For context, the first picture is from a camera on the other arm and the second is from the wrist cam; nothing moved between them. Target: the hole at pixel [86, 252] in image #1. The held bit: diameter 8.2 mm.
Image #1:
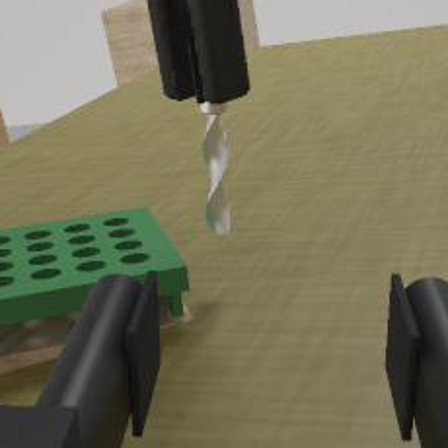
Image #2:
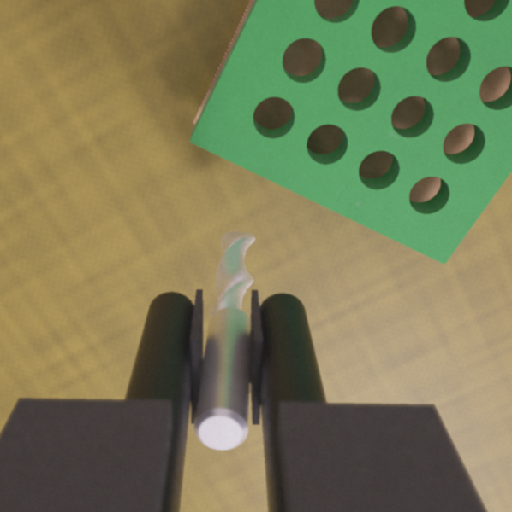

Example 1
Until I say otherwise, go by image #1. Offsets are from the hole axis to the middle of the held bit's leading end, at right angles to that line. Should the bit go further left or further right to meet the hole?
left

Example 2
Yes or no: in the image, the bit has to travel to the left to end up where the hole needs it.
Yes

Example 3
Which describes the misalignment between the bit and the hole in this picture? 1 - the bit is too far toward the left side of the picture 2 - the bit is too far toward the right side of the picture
2

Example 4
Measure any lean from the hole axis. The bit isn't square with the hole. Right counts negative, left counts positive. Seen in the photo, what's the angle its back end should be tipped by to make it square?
3°
